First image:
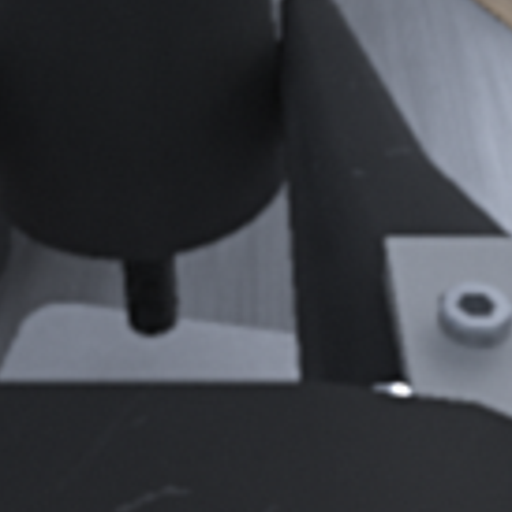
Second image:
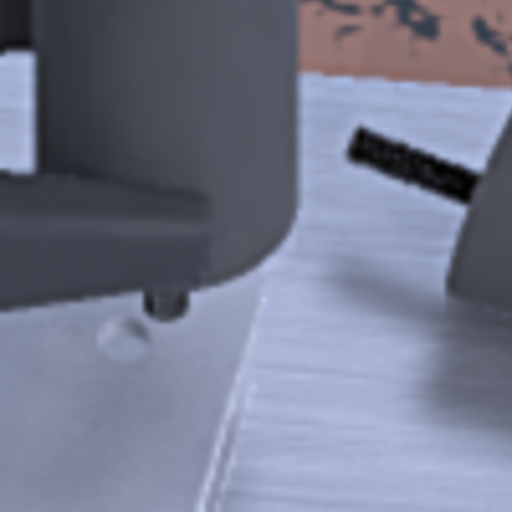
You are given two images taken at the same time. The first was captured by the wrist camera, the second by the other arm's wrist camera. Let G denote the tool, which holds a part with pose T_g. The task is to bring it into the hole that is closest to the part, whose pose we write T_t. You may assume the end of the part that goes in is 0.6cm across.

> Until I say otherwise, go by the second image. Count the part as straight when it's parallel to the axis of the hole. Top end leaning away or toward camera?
away

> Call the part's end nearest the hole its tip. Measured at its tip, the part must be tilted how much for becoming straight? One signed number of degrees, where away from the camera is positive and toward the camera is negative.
+3°

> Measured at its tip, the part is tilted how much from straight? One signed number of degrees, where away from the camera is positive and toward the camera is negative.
-3°

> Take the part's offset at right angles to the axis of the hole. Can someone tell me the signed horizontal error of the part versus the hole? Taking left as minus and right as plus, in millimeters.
+5 mm

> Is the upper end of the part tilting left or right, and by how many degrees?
Left, 2 degrees

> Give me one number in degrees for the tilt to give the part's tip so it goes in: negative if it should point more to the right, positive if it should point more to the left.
+2°

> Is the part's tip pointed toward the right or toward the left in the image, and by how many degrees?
Toward the right, 2°
